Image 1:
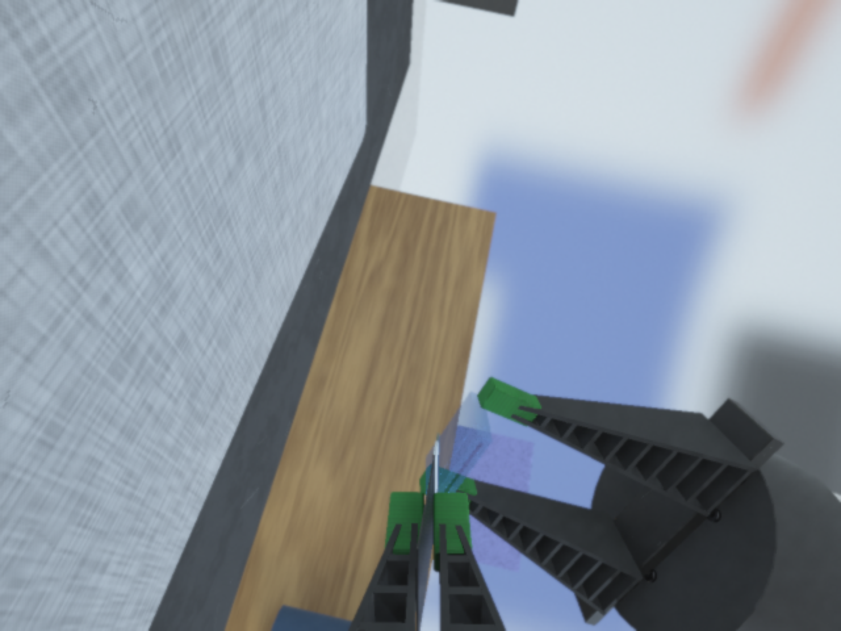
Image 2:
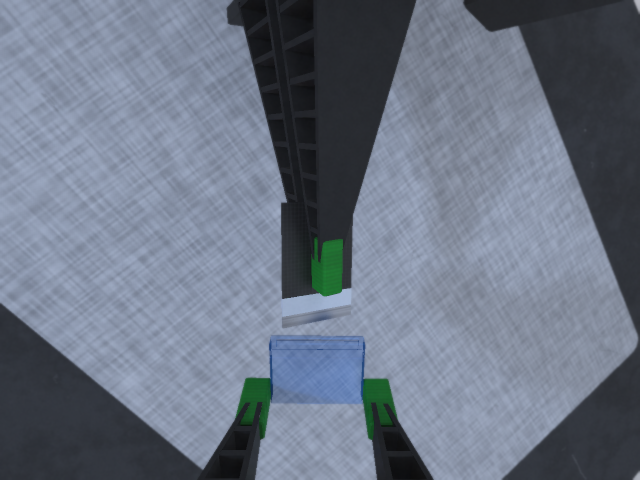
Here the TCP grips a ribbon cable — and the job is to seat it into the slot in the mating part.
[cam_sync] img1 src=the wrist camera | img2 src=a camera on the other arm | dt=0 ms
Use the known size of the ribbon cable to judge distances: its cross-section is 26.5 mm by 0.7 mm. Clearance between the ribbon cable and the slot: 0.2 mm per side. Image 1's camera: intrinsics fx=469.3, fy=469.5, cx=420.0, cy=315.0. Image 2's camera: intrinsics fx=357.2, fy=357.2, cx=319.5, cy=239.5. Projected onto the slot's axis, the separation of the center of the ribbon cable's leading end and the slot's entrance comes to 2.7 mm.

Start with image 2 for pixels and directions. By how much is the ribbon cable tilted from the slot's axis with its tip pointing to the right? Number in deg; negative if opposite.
0
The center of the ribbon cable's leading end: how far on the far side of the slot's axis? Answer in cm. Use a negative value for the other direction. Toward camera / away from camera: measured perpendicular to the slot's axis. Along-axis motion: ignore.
0.70
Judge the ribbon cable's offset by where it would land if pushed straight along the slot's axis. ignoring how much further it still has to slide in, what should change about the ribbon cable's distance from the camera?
make it closer
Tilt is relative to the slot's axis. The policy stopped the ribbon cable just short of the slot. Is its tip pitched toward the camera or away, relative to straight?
Its tip is pitched toward the camera.
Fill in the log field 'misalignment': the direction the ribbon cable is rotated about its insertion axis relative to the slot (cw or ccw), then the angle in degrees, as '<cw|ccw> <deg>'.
ccw 28
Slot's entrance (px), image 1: (457,475)
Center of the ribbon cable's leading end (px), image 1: (437,472)
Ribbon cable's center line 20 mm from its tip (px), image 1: (429,524)
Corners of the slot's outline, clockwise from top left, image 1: (479,443), (482,444), (437,506), (434,505)
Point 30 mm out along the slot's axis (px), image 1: (464,564)
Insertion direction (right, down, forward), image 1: [0.02, -0.39, 0.92]
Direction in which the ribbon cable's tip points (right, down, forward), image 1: [0.14, -0.32, 0.94]
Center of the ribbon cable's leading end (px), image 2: (318,321)
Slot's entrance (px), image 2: (317,339)
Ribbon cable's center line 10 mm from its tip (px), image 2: (318,293)
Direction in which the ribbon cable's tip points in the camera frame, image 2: [-0.01, 0.99, 0.16]
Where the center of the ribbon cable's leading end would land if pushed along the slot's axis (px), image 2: (318,328)
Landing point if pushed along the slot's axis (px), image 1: (437,466)
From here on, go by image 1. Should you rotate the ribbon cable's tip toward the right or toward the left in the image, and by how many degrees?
Toward the left, 7°
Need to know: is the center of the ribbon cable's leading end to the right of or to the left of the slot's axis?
Left
